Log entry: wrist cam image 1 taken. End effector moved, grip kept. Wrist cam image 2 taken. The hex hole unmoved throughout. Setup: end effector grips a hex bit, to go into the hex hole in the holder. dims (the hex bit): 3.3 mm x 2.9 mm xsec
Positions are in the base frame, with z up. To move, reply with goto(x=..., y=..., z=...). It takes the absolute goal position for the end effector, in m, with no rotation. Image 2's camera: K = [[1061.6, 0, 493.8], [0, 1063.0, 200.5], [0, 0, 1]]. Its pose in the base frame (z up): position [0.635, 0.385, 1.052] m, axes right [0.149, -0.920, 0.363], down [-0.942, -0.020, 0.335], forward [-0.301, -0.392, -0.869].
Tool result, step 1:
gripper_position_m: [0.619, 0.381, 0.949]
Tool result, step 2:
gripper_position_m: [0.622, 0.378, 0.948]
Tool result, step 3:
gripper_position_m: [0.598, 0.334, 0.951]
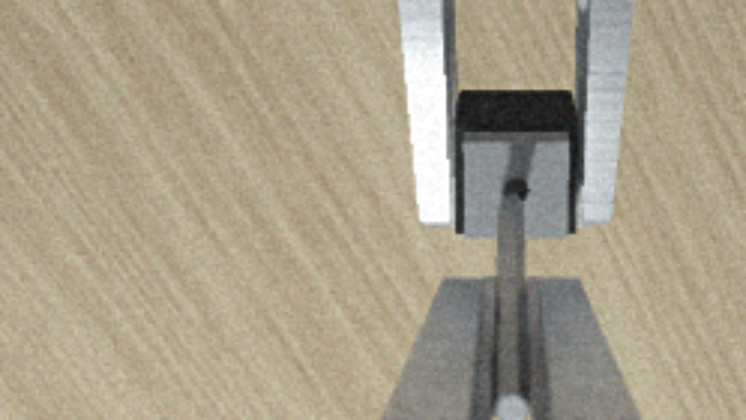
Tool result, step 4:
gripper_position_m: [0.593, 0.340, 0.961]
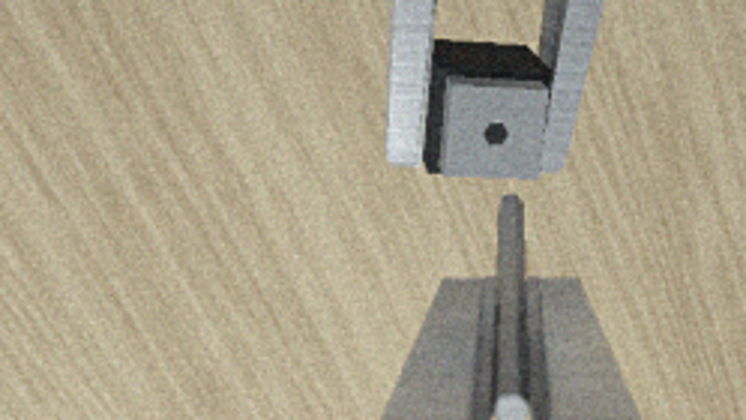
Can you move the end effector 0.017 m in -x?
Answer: goto(x=0.576, y=0.340, z=0.961)
